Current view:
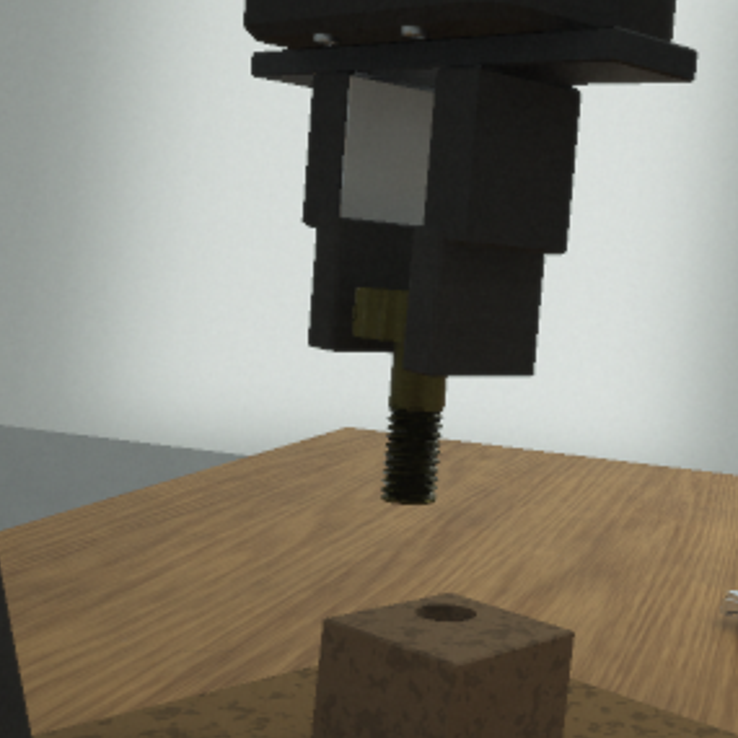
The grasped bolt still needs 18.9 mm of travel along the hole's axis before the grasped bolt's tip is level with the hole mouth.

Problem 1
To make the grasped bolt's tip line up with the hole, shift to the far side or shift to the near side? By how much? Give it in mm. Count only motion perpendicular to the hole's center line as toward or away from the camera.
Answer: 18.8 mm to the near side
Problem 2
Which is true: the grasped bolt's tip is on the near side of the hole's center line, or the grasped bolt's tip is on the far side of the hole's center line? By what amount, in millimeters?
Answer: 18.8 mm to the far side
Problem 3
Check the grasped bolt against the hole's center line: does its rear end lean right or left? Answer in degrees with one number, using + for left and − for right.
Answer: 1
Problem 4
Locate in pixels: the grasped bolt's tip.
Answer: (408, 500)
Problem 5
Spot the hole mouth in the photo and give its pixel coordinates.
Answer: (445, 612)
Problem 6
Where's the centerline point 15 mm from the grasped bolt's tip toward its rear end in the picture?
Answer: (414, 431)
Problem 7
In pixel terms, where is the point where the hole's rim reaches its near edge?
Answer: (445, 621)
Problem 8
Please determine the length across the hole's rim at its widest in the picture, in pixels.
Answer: 62
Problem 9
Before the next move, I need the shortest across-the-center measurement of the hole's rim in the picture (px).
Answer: 17
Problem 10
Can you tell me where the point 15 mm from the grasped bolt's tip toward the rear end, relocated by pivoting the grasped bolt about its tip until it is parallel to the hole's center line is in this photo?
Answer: (415, 432)
